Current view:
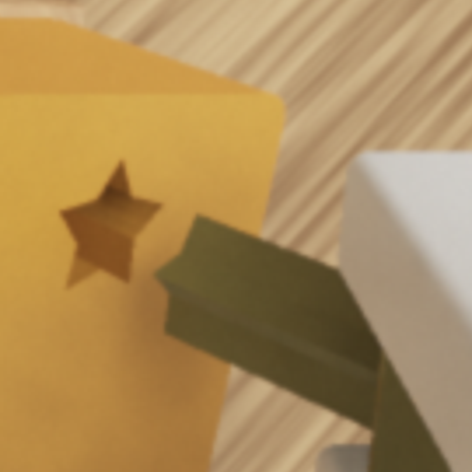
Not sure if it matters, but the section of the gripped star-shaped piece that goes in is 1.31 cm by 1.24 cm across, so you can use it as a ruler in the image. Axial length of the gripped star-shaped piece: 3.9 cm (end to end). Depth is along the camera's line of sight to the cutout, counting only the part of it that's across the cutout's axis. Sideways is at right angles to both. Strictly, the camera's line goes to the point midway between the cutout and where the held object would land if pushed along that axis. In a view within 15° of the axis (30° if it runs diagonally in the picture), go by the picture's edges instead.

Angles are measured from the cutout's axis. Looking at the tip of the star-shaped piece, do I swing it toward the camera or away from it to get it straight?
Away

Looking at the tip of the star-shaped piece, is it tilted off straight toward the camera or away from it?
Toward

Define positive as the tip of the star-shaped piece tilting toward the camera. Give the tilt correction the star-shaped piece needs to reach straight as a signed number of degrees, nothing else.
-6

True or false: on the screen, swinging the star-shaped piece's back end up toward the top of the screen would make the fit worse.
True

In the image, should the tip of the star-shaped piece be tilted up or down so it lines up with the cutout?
up

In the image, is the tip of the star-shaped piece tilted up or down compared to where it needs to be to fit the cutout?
down

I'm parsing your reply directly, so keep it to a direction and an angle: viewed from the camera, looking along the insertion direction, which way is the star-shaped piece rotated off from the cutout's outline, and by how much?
counterclockwise 12°

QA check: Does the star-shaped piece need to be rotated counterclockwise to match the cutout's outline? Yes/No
No

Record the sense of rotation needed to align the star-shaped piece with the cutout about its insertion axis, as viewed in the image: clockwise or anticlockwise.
clockwise

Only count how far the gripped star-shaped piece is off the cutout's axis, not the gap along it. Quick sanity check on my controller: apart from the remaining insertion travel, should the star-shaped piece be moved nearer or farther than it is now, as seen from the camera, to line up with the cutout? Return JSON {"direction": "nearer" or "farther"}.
{"direction": "nearer"}

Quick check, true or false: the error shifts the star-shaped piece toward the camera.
False

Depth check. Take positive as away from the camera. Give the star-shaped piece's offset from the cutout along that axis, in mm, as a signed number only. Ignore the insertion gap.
+5
